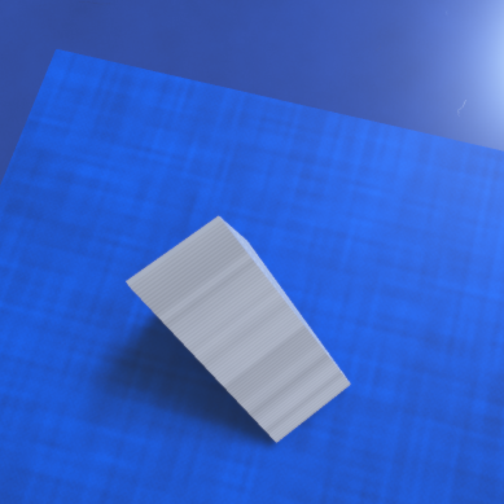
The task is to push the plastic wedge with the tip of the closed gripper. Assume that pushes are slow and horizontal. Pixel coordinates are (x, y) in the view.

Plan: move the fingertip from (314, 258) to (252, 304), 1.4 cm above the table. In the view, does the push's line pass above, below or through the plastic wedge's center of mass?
Through it

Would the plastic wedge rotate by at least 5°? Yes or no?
No
